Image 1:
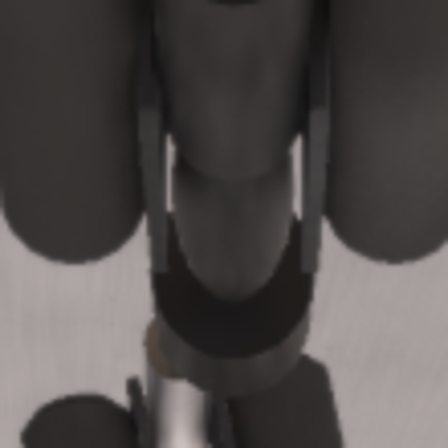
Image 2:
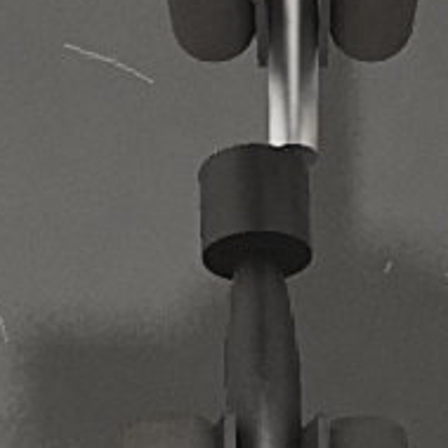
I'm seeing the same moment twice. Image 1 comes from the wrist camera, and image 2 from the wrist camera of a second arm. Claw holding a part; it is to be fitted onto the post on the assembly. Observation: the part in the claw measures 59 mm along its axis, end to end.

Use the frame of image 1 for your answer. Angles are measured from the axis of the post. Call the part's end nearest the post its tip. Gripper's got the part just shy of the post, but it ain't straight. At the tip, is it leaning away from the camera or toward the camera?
Away
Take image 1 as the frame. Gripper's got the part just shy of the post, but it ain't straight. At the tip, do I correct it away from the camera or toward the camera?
Toward
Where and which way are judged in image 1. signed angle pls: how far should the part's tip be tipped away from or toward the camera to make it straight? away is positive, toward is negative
-3°
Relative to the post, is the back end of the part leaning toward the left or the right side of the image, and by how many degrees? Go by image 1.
Toward the left side, 2 degrees
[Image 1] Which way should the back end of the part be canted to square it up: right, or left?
It should be canted right.
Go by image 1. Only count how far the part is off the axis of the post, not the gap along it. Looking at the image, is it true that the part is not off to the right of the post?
No
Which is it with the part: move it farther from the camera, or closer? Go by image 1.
Move it closer to the camera, 2 mm.
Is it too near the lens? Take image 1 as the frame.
No
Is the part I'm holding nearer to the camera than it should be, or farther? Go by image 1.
It's farther than it should be.
